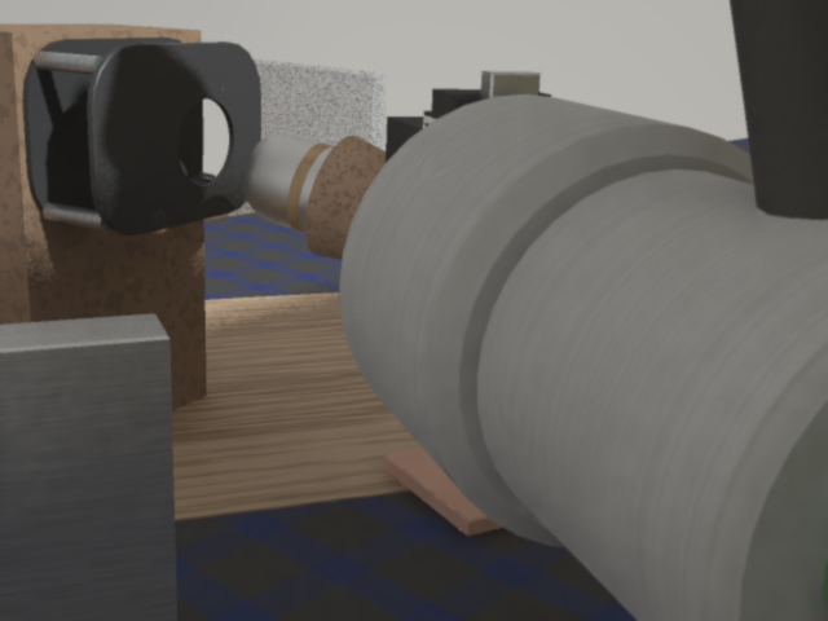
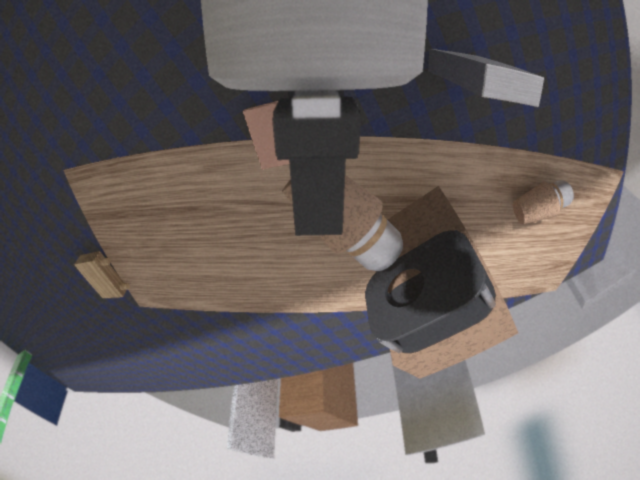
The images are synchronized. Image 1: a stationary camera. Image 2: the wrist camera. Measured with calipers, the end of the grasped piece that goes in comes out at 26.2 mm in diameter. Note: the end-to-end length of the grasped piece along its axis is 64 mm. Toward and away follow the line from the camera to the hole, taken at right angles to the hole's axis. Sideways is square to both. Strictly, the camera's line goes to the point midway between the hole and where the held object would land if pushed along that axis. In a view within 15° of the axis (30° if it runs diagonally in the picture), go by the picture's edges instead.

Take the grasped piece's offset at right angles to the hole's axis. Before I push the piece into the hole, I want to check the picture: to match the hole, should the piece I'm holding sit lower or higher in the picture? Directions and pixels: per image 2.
lower
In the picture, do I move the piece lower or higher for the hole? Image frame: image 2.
Move it lower in the picture.
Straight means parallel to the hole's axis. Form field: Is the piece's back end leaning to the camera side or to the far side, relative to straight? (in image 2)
The back end leans 13° to the far side.
